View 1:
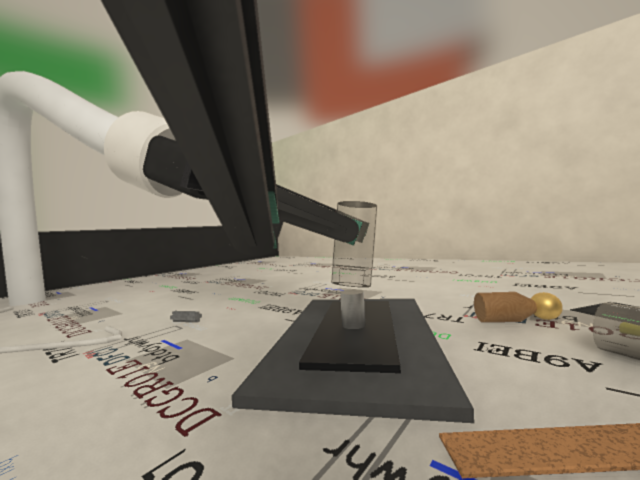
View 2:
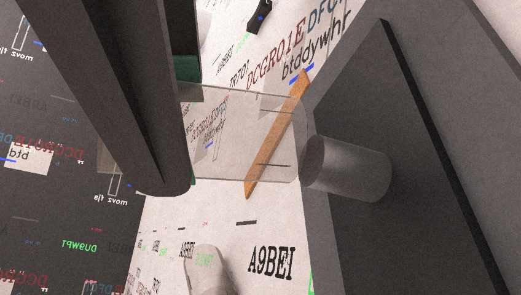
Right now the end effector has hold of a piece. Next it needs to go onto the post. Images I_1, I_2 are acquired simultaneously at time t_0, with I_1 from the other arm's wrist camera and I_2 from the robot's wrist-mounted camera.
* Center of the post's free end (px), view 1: [351, 291]
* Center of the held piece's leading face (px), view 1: [350, 284]
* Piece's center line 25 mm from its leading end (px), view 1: [353, 251]
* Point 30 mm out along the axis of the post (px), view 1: [349, 252]
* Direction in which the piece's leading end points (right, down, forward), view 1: [-0.08, 1.00, -0.04]
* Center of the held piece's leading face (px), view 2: [289, 140]
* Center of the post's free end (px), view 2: [310, 160]
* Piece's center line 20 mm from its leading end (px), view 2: [232, 134]
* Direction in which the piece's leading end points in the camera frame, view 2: [0.95, 0.08, 0.30]
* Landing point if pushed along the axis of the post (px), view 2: [307, 144]
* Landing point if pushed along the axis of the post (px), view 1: [351, 293]
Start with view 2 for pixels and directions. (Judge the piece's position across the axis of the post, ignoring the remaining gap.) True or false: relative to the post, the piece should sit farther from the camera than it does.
False
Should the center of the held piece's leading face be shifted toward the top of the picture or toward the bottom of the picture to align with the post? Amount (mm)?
5 mm down
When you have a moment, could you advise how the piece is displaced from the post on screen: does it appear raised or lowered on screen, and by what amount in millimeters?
Raised, 5 mm
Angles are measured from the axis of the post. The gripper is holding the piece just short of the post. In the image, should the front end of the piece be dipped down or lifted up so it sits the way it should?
down
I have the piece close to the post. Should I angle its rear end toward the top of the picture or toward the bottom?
Top
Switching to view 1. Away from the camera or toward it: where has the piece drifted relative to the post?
Toward it
